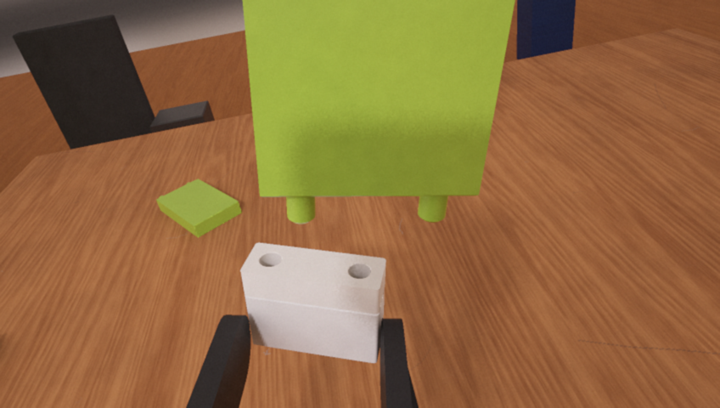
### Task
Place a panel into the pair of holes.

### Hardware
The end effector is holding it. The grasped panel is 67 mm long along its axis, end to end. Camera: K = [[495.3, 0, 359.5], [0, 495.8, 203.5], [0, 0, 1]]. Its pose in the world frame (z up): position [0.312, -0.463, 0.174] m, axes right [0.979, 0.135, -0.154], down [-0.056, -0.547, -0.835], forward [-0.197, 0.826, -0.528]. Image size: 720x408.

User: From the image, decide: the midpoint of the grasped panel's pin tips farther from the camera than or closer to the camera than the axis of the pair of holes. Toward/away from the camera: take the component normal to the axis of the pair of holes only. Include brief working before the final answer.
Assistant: Tip at (366, 217), pair of holes at (314, 264)
Gap along the axis ≈ 30.3 mm
Pushed straight in, it lands at (365, 337)
Its miss has a component of 73.8 px closer to the camera
Scale that way ≈ 3.15 px/mm
Offset = 73.8 / 3.15 = 23.4 mm
Final answer: closer
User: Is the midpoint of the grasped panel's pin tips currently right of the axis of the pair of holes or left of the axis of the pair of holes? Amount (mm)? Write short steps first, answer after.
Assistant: Tip at (366, 217), pair of holes at (314, 264)
Gap along the axis ≈ 30.3 mm
Pushed straight in, it lands at (365, 337)
Its miss has a component of 48.4 px right
Scale that way ≈ 4.43 px/mm
Offset = 48.4 / 4.43 = 10.9 mm
Final answer: 10.9 mm right
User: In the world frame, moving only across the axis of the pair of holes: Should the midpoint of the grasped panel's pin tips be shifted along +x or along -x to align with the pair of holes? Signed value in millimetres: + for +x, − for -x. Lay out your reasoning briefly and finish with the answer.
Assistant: Move right ≈ -10.9 mm, along [0.97, 0.19, -0.16]
Move farther from the camera ≈ 23.4 mm, along [-0.19, 0.98, 0.03]
x: -10.9 × 0.97 + 23.4 × -0.19 = -15.0 mm
Final answer: -15.0
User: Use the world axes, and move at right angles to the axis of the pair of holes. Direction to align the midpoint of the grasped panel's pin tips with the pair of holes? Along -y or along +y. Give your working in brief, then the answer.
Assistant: Move right ≈ -10.9 mm, along [0.97, 0.19, -0.16]
Move farther from the camera ≈ 23.4 mm, along [-0.19, 0.98, 0.03]
y: -10.9 × 0.19 + 23.4 × 0.98 = 20.9 mm
Final answer: +y
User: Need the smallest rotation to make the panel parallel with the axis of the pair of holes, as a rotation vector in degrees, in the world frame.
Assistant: [2, -1, 0]
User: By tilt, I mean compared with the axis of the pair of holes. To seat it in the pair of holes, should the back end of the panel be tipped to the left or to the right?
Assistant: left
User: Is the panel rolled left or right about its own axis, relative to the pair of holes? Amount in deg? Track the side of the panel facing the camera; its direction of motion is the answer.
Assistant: 14° right
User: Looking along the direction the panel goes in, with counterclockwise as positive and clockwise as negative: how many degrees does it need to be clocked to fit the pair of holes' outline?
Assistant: -14°
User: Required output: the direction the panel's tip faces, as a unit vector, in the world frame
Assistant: [-0.18, -0.03, -0.98]
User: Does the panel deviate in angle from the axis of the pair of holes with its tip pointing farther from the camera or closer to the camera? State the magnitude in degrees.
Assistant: 1° closer
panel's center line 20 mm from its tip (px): (372, 107)
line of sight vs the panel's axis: 56°
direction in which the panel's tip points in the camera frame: [-0.03, 0.85, 0.53]
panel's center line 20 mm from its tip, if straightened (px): (368, 108)
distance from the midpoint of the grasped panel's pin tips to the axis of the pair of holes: 25.9 mm
